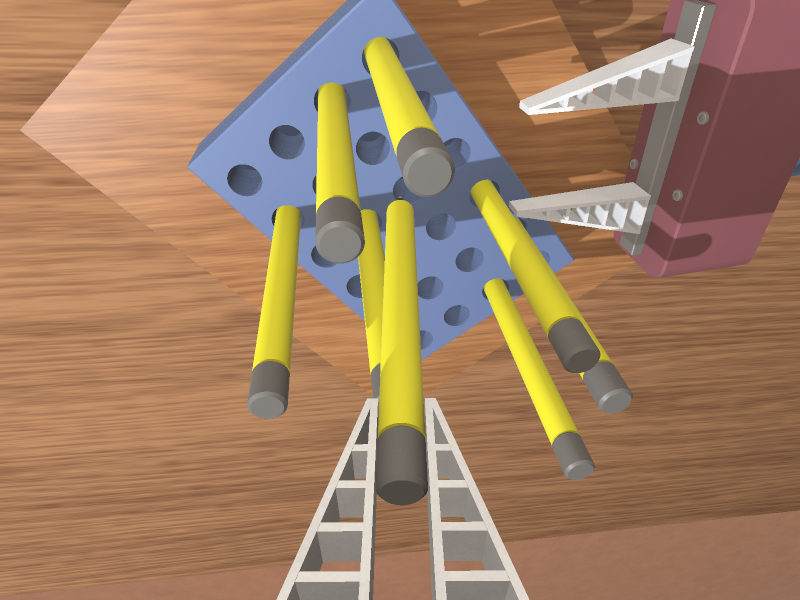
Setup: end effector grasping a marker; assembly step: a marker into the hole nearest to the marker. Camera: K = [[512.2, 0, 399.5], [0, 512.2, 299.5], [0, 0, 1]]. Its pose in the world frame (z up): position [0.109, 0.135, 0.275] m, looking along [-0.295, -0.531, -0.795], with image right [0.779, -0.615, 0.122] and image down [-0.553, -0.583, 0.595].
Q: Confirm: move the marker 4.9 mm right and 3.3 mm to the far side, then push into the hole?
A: No. Swing the marker's back end 7 degrees right, pivoting on its leading end. Then make that move, and push it straight in.

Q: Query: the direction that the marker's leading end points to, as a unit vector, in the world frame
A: [0.10, -0.07, -0.99]

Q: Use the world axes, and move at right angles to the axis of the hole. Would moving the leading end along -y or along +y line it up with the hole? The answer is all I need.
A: -y

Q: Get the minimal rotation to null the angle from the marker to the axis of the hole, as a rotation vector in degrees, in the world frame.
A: [4, 5, 0]

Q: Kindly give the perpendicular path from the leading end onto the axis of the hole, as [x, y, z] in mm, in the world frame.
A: [3.2, -4.9, 0.0]

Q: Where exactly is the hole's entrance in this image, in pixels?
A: (408, 190)

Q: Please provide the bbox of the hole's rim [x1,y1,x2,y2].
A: [392, 174, 424, 204]

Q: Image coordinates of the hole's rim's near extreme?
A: (404, 175)

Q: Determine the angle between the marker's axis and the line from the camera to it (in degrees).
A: 26 degrees

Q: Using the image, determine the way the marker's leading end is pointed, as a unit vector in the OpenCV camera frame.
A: [0.00, -0.60, 0.80]

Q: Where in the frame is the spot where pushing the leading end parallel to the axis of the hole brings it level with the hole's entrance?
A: (397, 187)
